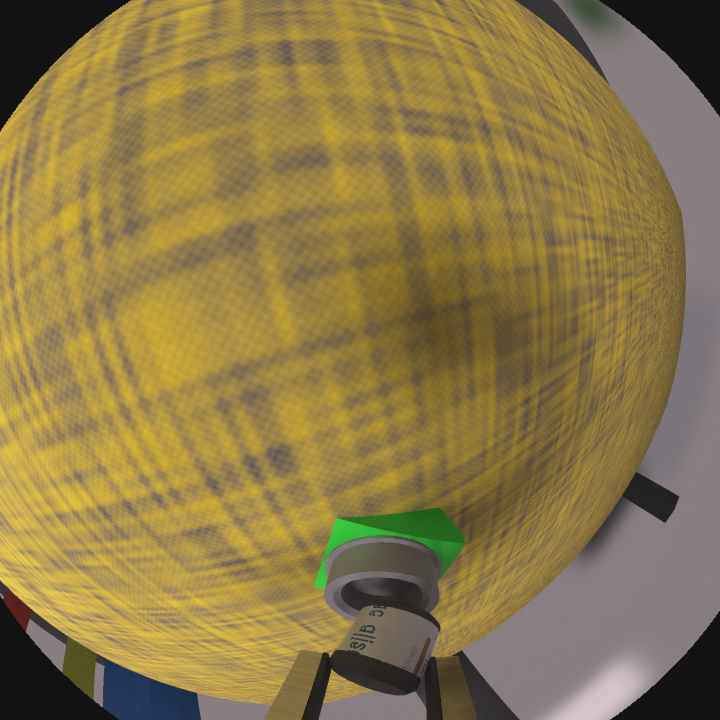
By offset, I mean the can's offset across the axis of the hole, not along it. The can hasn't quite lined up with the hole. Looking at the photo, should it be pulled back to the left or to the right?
It should be pulled back to the left.

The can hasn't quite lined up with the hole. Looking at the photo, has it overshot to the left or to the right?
It has overshot to the right.

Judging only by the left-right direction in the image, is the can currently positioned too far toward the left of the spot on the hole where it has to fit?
No

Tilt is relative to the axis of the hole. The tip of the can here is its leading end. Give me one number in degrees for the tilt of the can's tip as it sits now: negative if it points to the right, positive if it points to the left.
-20°

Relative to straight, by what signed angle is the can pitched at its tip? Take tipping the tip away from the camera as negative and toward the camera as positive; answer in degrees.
+2°

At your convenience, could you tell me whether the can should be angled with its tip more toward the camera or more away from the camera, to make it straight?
Away

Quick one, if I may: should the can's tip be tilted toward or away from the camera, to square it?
Away

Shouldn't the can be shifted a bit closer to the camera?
Yes

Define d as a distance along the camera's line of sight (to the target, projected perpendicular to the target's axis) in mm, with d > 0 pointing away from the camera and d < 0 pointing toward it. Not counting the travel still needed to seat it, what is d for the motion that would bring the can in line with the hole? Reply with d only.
-1.2

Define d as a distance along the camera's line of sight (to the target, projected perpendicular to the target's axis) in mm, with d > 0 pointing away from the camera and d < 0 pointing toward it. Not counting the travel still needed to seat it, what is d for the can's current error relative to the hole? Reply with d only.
1.2
